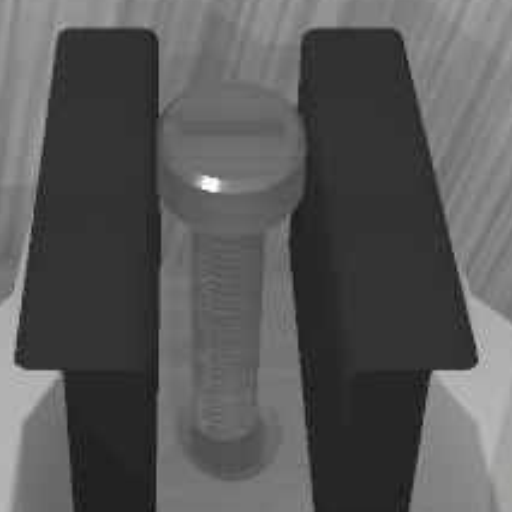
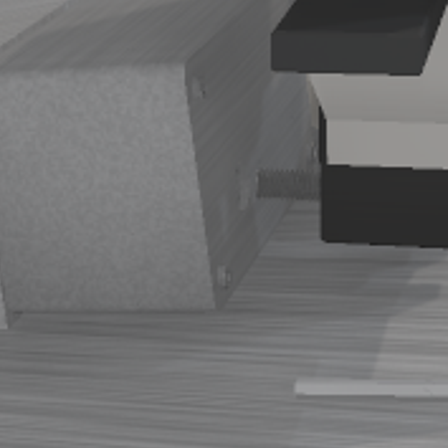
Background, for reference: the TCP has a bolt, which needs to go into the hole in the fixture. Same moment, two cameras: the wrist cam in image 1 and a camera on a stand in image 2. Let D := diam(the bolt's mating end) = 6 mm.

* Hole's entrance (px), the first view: [228, 427]
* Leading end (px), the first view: [223, 410]
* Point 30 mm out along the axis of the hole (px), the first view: [261, 219]
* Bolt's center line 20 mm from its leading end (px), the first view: [227, 254]
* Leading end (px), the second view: [257, 183]
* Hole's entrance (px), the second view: [242, 185]
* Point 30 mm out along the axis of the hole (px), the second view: [402, 180]
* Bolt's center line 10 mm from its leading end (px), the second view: [310, 186]
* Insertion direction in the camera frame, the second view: [-0.95, 0.04, 0.32]
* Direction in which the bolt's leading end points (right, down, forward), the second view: [-0.97, -0.04, 0.24]
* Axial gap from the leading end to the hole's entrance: 3 mm
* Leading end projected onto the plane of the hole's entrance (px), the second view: [243, 184]
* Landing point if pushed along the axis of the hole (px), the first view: [221, 426]
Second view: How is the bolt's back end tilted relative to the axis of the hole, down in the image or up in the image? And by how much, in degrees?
Down, 4 degrees
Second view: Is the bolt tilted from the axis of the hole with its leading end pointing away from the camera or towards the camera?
Towards
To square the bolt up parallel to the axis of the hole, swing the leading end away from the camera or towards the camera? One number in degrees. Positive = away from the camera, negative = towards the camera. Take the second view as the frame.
5
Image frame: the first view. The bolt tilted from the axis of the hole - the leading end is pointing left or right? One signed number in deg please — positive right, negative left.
4
